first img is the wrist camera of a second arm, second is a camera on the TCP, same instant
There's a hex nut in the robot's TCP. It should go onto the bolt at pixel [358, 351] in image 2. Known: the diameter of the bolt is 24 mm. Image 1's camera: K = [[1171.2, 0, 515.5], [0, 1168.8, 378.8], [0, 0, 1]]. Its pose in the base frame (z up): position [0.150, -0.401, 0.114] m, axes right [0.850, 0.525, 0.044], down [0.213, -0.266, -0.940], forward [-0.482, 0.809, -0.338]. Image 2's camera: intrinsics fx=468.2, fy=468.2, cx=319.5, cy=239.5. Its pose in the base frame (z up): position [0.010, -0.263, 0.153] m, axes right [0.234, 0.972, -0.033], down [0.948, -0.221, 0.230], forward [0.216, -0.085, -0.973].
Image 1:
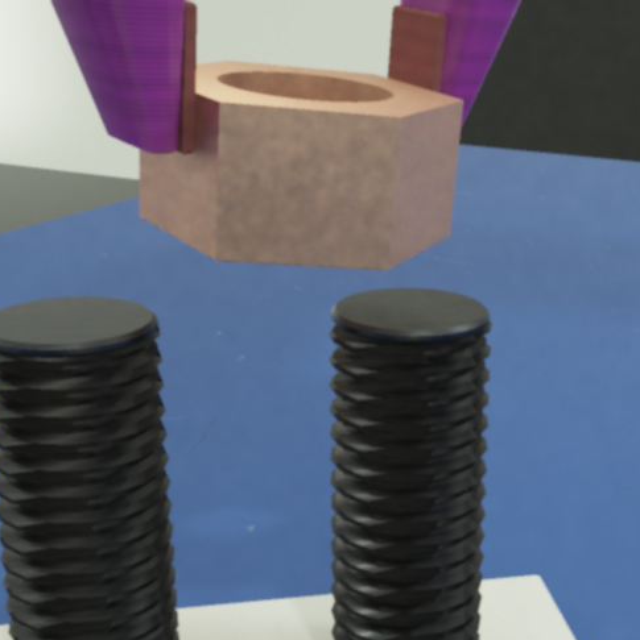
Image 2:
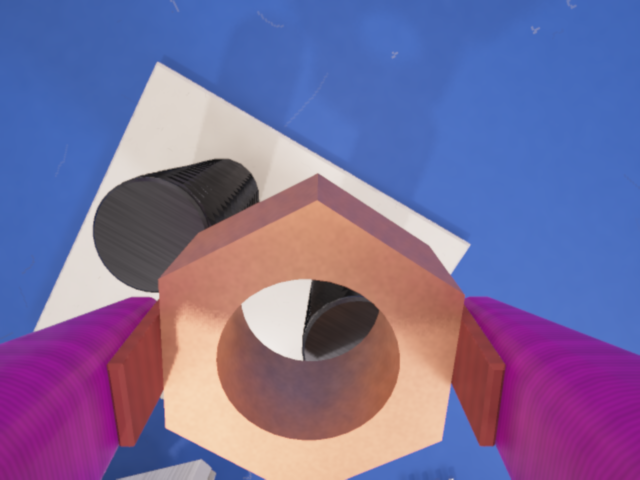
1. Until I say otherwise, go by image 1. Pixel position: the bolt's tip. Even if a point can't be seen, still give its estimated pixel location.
(411, 307)
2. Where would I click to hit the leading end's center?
(299, 228)
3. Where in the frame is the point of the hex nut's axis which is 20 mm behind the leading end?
(306, 89)
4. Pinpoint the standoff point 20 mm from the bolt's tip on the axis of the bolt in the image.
(413, 170)
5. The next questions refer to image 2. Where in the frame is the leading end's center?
(311, 299)
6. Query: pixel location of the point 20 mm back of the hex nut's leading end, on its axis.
(308, 363)
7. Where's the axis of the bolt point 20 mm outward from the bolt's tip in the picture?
(364, 409)
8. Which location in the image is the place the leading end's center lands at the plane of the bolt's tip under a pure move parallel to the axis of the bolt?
(313, 281)
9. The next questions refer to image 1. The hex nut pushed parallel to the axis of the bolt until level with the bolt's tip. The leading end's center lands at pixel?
(300, 295)
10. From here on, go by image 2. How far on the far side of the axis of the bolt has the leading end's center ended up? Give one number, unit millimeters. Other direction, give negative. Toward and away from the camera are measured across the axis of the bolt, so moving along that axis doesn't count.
-14.9
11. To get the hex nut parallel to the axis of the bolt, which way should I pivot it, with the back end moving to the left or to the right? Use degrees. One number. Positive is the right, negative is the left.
-2
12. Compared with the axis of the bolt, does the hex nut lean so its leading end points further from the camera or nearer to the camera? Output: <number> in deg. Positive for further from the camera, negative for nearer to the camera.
-4
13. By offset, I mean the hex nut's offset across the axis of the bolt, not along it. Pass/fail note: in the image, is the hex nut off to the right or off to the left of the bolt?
Off to the left
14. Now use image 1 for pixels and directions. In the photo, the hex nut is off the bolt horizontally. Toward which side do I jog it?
The right side
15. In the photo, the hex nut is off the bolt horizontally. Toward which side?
The left side
